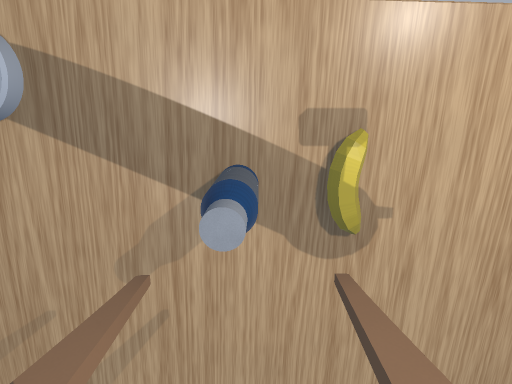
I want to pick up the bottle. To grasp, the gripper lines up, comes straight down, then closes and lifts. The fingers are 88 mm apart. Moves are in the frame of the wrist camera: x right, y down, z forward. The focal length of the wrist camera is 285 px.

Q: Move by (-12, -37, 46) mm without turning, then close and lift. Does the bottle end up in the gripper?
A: No
